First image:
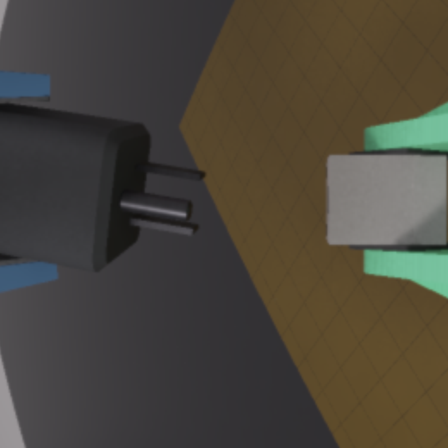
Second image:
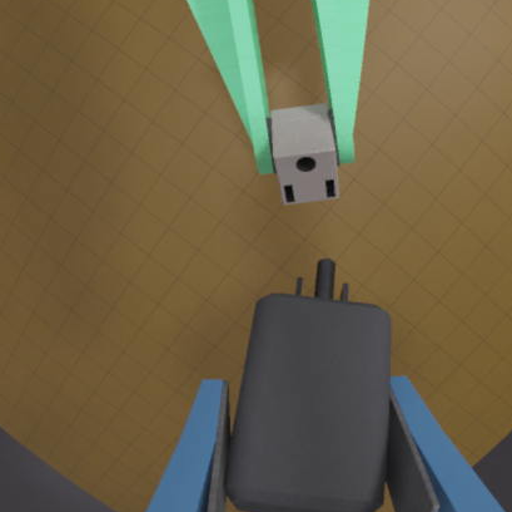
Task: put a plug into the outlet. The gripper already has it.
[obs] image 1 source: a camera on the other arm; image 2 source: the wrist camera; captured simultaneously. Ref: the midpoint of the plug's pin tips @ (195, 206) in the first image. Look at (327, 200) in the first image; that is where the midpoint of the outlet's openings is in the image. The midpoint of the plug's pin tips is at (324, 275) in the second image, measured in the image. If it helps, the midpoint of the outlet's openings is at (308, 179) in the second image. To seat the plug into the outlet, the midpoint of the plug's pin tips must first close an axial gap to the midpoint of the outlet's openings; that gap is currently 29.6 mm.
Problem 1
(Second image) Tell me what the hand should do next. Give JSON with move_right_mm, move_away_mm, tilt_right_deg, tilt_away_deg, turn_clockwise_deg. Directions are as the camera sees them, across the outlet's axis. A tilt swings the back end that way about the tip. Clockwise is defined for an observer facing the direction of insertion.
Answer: {"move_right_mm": -1.3, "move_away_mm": -8.1, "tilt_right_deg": 9, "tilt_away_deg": 0, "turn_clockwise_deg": -10}
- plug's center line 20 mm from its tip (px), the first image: (112, 192)
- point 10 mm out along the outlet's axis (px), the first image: (280, 200)
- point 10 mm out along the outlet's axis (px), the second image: (311, 202)
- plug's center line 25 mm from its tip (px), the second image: (315, 360)
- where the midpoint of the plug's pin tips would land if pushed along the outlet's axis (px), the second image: (314, 197)
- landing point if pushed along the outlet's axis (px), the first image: (326, 206)
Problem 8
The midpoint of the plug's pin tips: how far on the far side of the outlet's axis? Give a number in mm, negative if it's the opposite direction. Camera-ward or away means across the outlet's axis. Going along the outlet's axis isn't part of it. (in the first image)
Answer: 8
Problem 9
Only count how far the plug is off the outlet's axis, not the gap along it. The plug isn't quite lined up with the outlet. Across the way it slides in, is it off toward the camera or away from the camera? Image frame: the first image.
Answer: away
